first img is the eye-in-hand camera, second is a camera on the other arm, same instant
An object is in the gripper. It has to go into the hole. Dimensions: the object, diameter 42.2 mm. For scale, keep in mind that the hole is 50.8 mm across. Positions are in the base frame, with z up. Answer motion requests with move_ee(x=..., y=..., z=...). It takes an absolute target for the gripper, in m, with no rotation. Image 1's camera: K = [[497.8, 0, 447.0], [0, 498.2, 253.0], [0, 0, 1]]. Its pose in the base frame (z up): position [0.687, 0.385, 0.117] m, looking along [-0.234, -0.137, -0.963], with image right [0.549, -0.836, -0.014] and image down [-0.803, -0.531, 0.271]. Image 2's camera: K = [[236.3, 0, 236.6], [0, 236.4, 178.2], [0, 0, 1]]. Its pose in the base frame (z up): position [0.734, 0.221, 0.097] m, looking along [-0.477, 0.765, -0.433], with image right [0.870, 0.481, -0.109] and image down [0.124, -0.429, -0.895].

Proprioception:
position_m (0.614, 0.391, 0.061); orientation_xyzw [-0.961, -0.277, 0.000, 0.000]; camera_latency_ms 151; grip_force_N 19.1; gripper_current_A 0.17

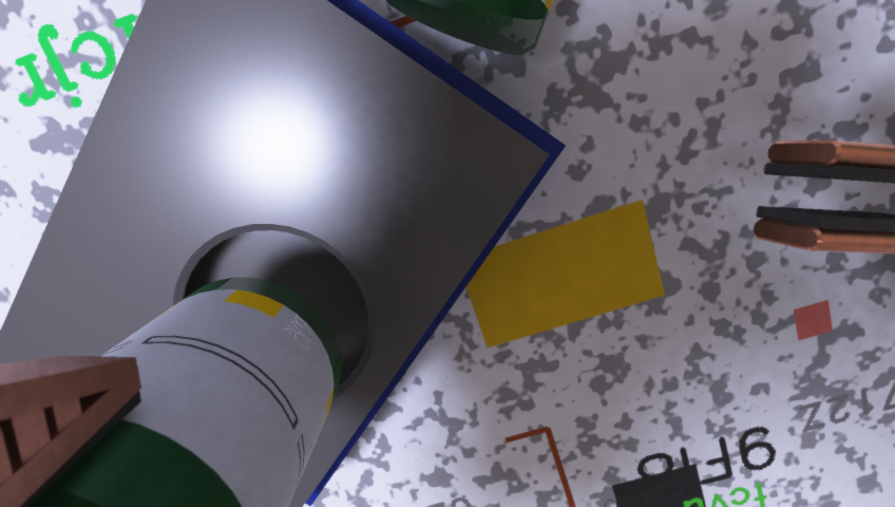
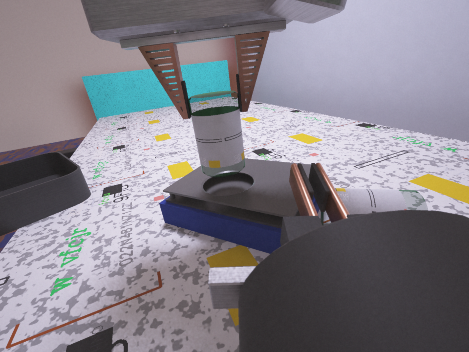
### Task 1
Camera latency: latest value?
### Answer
151 ms

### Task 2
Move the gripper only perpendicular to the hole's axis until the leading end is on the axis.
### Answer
move_ee(x=0.615, y=0.393, z=0.061)
